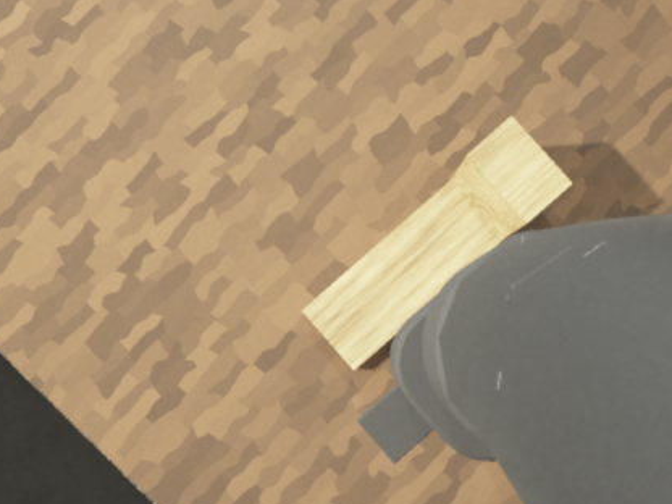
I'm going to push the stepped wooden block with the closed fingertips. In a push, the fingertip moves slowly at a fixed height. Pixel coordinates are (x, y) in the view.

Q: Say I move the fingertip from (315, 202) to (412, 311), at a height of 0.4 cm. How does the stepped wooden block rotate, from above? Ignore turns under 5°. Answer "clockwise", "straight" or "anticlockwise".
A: anticlockwise
